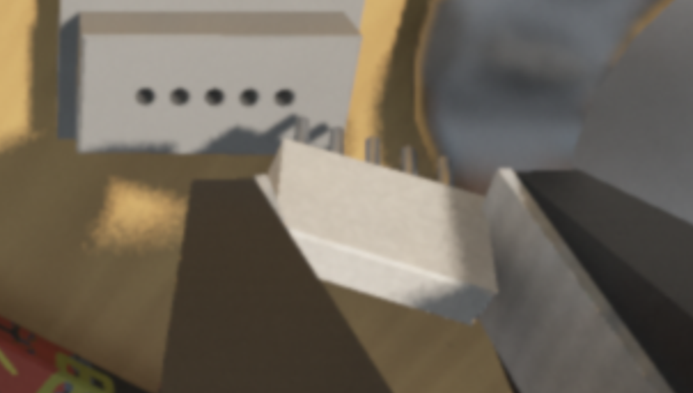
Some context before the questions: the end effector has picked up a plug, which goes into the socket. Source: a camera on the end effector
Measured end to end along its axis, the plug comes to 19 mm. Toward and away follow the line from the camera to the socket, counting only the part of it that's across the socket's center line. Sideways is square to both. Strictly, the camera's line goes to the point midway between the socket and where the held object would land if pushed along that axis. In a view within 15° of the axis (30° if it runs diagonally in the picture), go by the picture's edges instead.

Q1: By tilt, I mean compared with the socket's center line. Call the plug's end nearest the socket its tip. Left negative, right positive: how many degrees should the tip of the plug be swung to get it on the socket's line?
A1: -18°
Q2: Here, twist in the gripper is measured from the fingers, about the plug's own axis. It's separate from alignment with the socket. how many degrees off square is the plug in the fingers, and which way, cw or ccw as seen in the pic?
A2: 9° cw
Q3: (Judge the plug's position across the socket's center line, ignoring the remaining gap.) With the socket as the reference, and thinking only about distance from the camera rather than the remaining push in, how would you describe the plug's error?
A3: Further from the camera than the target
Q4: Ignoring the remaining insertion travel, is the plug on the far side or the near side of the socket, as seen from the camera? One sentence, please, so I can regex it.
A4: It is on the far side.
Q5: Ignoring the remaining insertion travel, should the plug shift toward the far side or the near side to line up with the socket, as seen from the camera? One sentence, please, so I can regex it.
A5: It should shift toward the near side.
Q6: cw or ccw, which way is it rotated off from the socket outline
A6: cw
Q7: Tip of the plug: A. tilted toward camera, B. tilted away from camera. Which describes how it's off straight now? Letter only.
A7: A
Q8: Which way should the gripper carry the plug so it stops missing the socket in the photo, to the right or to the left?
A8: It should carry it to the left.
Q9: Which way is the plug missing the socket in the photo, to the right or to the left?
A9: It's missing it to the right.
